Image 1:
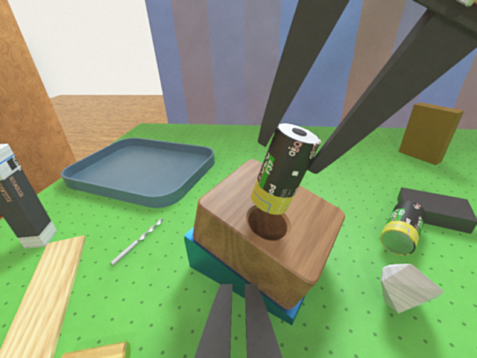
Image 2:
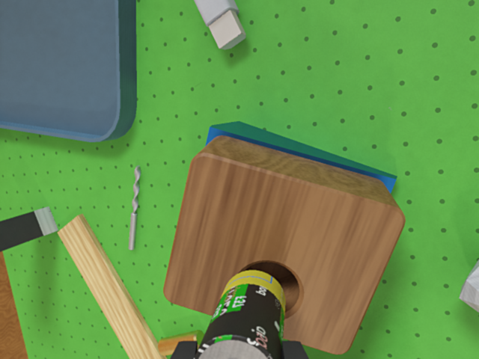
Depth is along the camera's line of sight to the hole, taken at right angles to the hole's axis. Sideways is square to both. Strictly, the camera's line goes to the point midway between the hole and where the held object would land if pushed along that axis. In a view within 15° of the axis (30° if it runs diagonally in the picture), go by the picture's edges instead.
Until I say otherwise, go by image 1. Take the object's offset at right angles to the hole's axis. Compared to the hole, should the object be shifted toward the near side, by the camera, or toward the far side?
Toward the near side, 4 mm.

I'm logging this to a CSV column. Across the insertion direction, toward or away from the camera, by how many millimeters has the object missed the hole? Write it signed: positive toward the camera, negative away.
-4

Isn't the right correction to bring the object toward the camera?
Yes

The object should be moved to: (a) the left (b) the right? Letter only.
b

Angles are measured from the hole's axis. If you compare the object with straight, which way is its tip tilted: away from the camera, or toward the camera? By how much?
Toward the camera, 9.2 degrees

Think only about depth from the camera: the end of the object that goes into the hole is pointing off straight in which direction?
Toward the camera

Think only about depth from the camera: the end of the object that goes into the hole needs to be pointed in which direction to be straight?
Away from the camera
